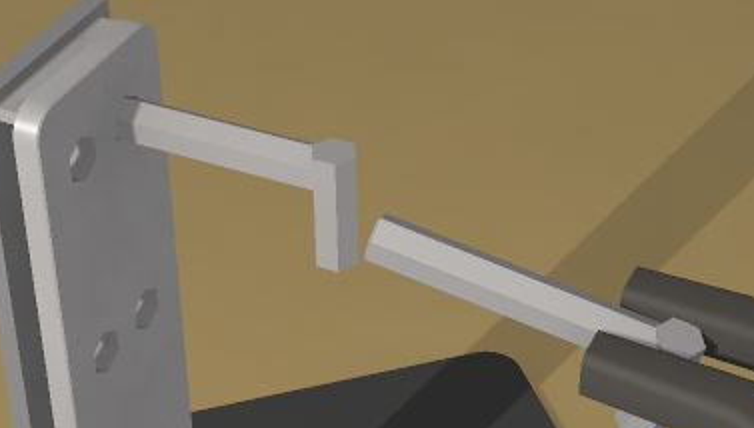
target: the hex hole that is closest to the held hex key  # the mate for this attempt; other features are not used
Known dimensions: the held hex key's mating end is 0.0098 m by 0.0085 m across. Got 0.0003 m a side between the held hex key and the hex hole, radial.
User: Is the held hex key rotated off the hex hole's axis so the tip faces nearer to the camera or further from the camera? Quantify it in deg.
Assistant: Nearer, 16 degrees
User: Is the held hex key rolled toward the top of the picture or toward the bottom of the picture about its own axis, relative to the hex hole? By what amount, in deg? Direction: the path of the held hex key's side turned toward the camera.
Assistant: Down, 5 degrees
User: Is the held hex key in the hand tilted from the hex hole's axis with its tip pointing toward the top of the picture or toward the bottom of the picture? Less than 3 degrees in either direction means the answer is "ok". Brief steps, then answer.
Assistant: Tip at (372, 235)
50 mm back along its center line: (623, 335)
If it were straight, that would be at (625, 303)
The difference has a component of 31.4 px toward the bottom of the picture
At about 5.53 px/mm, that's 31.4 / 5.53 = 5.7 mm
Its back end leans asin(5.7 / 50) = 7° that way, so its tip points toward the top of the picture
Answer: Up
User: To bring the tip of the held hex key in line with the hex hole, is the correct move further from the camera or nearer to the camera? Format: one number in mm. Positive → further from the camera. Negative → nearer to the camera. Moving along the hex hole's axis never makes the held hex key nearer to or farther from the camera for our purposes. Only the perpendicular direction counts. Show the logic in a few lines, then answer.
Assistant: Tip at (372, 235), hex hole at (83, 159)
Gap along the axis ≈ 65.8 mm
Pushed straight in, it lands at (75, 154)
Its miss has a component of 8.7 px nearer to the camera
Scale that way ≈ 2.51 px/mm
Offset = 8.7 / 2.51 = 3.5 mm
Answer: 3.5
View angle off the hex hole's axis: 60 degrees
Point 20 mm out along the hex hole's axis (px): (169, 182)
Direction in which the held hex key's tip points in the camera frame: [-0.92, -0.38, 0.10]
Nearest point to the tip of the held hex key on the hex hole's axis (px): (378, 239)
